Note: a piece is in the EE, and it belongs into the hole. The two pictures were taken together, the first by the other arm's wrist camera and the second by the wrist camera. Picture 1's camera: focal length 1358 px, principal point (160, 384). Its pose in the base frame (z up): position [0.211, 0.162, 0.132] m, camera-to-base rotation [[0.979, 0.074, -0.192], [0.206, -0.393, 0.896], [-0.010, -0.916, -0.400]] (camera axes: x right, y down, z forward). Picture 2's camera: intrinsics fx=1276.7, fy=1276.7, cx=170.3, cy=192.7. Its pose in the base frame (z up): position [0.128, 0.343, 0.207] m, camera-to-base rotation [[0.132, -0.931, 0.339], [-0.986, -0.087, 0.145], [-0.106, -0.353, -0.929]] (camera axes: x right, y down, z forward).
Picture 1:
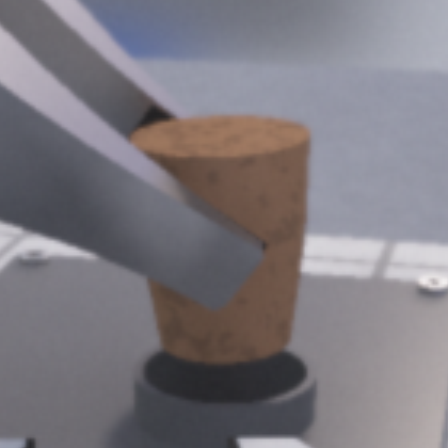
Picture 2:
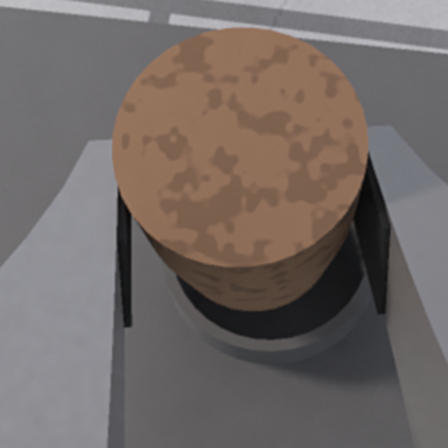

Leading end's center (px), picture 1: (225, 338)
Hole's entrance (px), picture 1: (224, 369)
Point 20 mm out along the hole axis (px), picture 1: (226, 246)
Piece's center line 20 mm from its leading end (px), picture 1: (221, 213)
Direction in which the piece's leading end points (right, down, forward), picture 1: [0.05, 0.92, 0.40]
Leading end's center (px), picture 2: (253, 233)
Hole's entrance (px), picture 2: (269, 243)
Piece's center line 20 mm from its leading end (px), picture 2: (244, 180)
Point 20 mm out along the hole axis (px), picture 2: (263, 188)
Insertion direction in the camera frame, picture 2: [0.11, 0.35, 0.93]
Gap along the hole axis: 4.5 mm
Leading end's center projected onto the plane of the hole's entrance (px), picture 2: (254, 244)
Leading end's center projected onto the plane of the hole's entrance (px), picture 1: (225, 365)
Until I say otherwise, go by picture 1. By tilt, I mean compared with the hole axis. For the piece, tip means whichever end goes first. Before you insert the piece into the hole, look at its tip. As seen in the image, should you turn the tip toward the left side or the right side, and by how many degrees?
The left side, 2.0 degrees
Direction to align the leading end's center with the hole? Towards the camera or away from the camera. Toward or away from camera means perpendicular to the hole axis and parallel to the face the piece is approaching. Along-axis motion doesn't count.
Towards
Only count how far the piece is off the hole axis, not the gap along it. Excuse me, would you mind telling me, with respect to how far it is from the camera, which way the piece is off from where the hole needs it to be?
Too far from the camera
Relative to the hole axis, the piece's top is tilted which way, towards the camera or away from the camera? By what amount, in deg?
0.2 degrees away
